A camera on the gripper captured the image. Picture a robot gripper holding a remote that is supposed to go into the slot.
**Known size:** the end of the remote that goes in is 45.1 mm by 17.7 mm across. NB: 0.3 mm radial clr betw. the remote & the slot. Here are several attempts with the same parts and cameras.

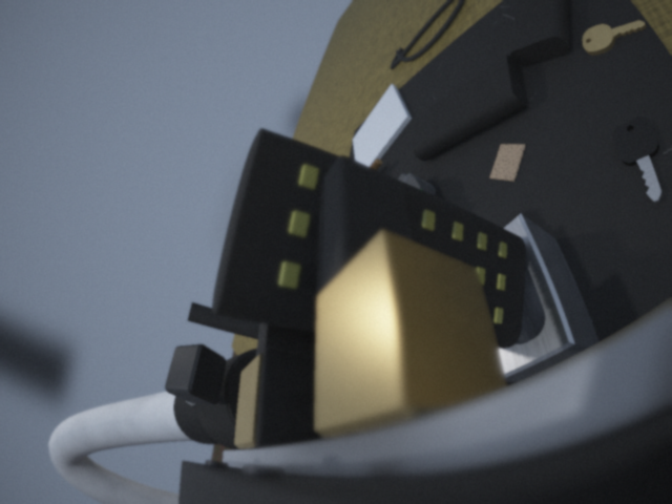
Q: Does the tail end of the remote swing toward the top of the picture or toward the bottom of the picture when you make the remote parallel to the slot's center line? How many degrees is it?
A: 4° up

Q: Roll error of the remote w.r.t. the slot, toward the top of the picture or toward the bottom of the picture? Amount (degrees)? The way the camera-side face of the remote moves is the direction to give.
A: 28° down

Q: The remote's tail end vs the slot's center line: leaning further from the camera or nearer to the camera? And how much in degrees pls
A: 2° nearer

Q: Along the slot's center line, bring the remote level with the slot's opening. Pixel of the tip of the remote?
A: (508, 291)

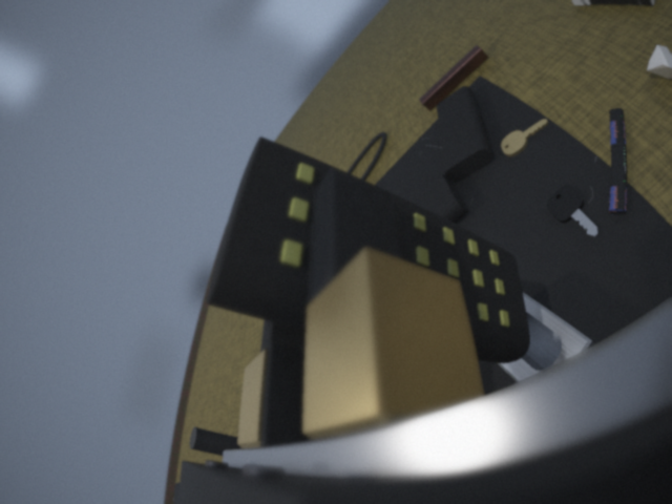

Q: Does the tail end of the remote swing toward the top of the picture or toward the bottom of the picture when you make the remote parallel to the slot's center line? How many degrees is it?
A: 8° up

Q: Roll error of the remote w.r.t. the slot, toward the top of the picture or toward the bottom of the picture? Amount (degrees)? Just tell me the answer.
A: 41° down

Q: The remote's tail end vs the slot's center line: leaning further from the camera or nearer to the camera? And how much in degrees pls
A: 3° further

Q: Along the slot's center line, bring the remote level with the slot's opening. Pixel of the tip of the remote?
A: (534, 324)

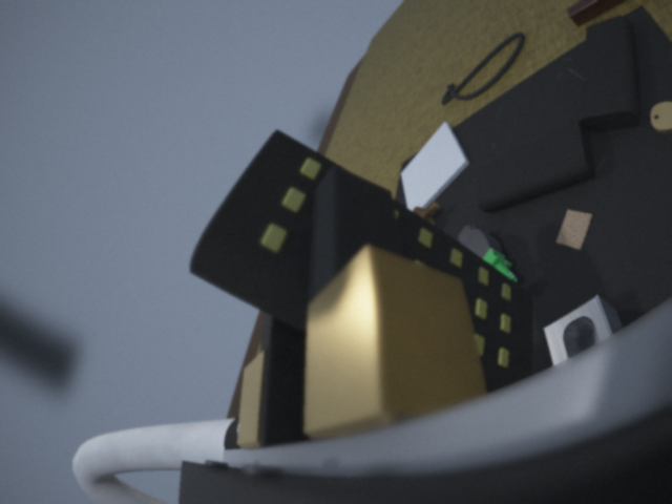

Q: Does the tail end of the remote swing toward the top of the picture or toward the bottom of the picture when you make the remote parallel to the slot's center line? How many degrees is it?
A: 7° down

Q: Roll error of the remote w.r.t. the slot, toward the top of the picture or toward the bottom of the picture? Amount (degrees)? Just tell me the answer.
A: 11° down

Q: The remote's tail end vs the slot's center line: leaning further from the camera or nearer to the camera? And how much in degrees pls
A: 6° further

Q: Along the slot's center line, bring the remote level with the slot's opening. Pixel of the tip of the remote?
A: (570, 363)
